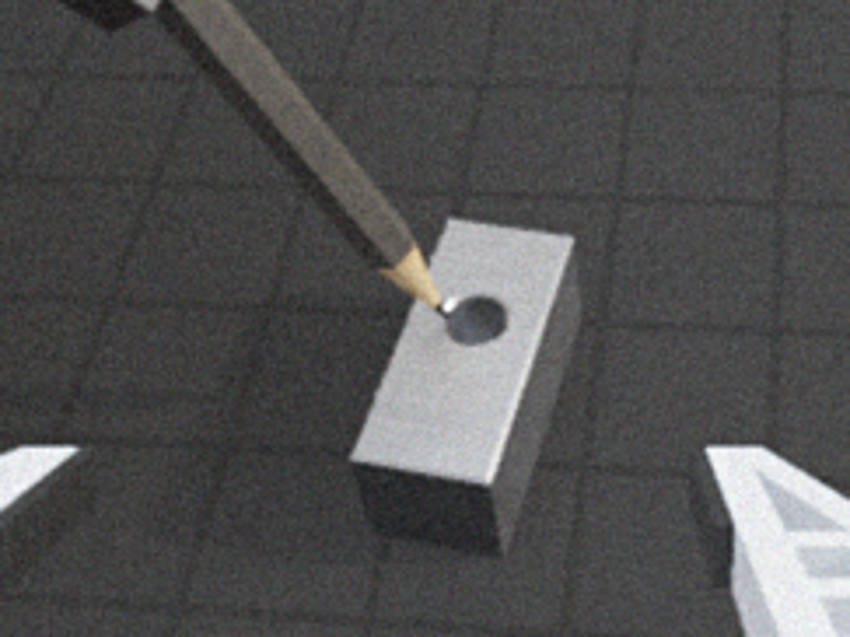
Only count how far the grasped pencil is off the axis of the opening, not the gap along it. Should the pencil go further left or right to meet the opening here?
right
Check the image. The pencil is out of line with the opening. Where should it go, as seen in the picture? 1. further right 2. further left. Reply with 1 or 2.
1
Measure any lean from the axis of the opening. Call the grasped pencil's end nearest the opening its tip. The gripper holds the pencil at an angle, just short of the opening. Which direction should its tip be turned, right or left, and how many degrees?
Left, 19 degrees
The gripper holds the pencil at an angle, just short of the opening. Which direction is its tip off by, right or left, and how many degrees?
Right, 19 degrees
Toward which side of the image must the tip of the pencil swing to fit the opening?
Left
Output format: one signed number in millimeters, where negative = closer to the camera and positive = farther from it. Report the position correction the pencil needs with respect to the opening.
-1.2
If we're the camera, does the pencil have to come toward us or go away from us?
toward us
